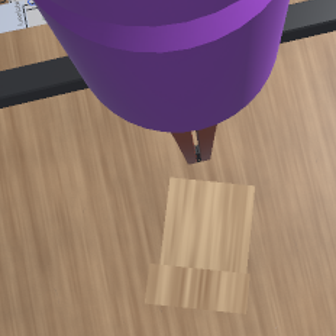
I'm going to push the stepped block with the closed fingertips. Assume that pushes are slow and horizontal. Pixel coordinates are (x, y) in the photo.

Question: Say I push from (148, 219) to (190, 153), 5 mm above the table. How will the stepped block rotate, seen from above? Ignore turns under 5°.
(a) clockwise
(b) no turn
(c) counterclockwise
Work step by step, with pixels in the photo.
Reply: In the photo, it goes mostly up.
The center of mass is at (202, 265).
The push's line passes left of the center of mass.
Pushing up, left of the center of mass, turns it clockwise.
Answer: a
